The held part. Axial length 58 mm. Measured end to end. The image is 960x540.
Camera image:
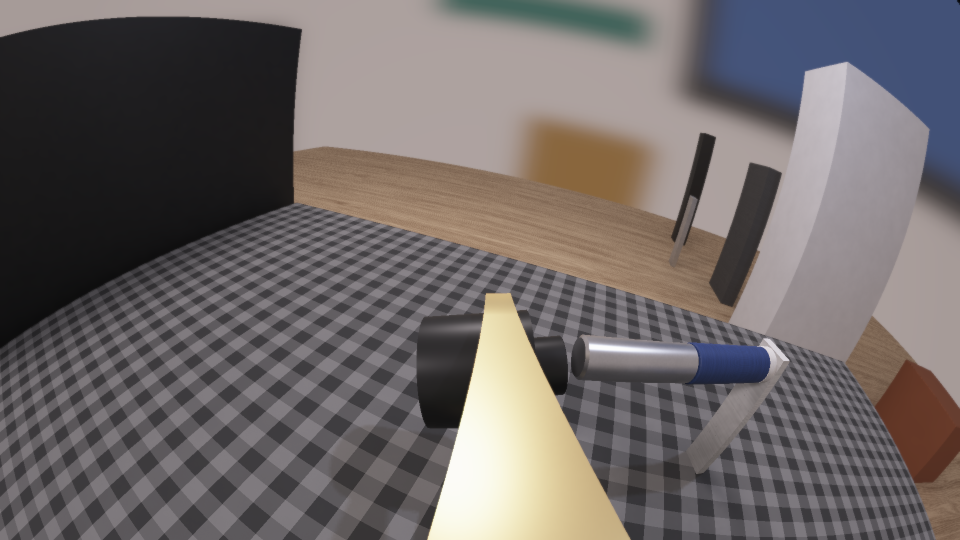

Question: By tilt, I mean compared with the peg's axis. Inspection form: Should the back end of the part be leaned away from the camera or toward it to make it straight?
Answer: The back end should be leaned 6.7° toward the camera.
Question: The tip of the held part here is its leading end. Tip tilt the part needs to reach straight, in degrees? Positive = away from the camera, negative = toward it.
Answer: +6.7°
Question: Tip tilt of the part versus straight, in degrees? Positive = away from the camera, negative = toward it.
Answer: -6.7°
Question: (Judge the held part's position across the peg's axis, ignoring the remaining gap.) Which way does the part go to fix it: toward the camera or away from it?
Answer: Toward the camera, 6.5 mm.
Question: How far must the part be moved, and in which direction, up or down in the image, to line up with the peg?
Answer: 4.0 mm up
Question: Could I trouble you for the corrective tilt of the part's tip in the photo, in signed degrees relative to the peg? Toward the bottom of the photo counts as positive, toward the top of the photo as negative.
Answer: +9.6°
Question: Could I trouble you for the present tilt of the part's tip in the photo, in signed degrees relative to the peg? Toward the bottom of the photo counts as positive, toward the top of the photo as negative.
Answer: -9.6°
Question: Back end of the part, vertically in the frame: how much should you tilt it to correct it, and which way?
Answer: 9.6°, up
